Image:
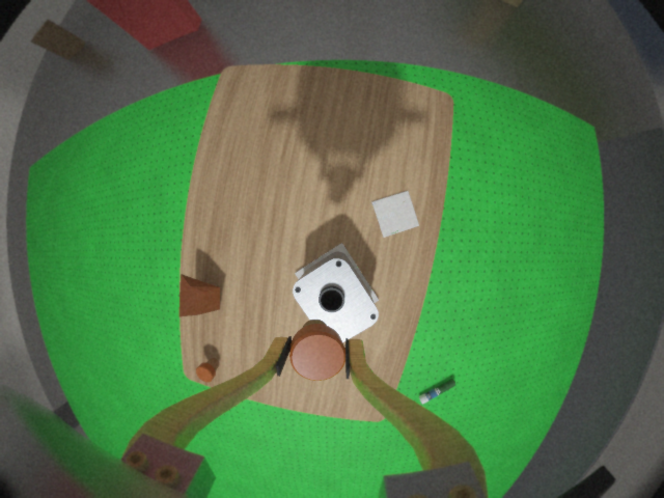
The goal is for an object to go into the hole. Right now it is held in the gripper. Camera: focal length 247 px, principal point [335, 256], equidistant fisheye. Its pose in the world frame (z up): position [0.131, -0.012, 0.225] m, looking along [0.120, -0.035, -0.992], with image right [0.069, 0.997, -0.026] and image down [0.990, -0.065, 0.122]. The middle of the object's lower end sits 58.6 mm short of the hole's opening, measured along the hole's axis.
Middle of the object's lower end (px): [315, 331]
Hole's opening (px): [331, 300]
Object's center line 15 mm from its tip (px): [316, 344]
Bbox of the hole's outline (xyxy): [320, 289, 342, 310]
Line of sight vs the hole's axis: 17°
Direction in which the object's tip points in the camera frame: [-0.11, -0.07, 0.99]
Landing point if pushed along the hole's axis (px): [323, 297]

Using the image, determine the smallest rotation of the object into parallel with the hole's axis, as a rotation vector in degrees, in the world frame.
[8, 3, 0]

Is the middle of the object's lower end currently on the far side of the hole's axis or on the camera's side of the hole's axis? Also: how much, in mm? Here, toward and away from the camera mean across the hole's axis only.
Camera's side, 1 mm

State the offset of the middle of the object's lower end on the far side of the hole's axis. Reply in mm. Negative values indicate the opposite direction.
-1

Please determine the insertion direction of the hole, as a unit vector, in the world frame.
[0.00, 0.00, -1.00]

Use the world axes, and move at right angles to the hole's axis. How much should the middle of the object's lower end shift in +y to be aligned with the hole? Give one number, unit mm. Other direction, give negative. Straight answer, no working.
5

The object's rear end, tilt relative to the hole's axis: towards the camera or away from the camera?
Towards

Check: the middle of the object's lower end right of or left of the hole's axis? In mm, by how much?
Left, 6 mm

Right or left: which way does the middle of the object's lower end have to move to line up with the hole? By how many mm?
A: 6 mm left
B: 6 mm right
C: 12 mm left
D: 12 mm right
B

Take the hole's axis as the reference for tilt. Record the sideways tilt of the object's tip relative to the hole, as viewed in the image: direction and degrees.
Left, 7°

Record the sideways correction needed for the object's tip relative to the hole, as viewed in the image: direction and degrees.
Right, 7°
